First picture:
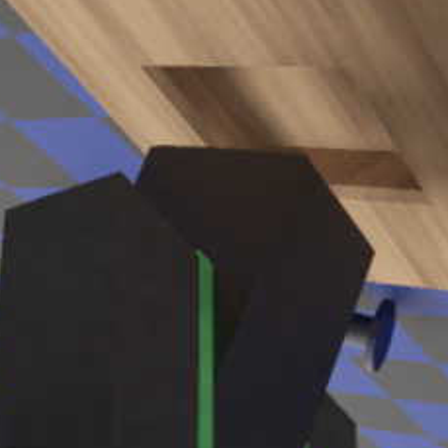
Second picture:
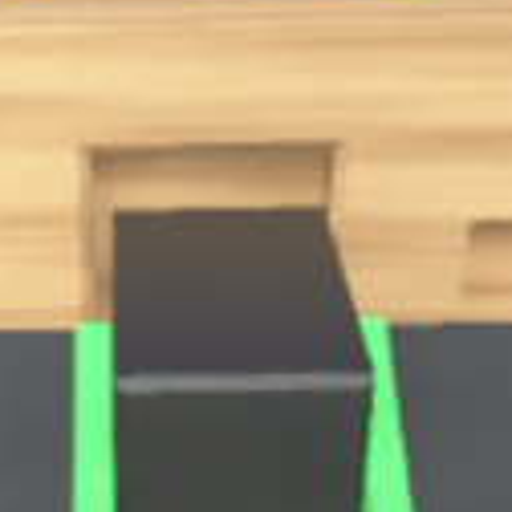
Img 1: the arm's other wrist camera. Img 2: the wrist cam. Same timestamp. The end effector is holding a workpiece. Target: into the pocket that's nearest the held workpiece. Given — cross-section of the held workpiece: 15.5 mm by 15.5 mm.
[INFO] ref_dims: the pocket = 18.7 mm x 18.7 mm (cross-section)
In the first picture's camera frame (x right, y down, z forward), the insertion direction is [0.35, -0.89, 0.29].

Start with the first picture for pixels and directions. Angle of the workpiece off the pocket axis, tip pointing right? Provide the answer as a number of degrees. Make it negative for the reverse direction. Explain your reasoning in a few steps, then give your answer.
Tip at [266, 193]
10 mm back along its center line: [227, 294]
If it were straight, that would be at [227, 294]
The difference has a component of 0.1 px left
At about 11.78 px/mm, that's 0.1 / 11.78 = 0.0 mm
Its back end leans asin(0.0 / 10) = 0° that way
Answer: 0
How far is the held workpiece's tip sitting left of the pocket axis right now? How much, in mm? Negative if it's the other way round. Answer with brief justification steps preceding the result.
Tip at [266, 193], pocket at [288, 136]
Gap along the axis ≈ 5.9 mm
Pushed straight in, it lands at [289, 136]
Its miss has a component of 0.3 px right
Scale that way ≈ 11.32 px/mm
Offset = 0.3 / 11.32 = 0.0 mm
Answer: 0.0
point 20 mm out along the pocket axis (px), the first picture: [210, 337]
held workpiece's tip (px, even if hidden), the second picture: [213, 300]
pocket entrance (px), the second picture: [209, 267]
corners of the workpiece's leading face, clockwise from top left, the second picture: [119, 214], [313, 210], [302, 381], [121, 383]
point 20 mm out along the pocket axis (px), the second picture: [225, 389]
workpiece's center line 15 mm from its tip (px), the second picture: [227, 396]
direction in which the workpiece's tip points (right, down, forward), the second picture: [0.03, -0.55, 0.83]
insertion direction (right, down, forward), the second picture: [0.03, -0.55, 0.83]
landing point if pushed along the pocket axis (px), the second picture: [209, 268]
